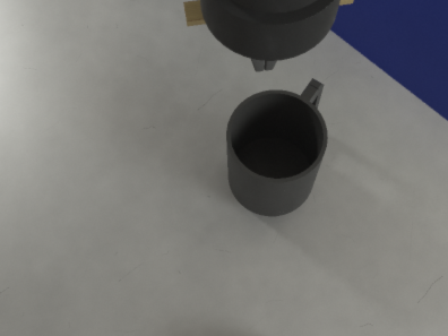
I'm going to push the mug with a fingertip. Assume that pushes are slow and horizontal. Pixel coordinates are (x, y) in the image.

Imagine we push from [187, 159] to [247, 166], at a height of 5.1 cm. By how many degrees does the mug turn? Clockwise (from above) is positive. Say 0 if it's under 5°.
-15
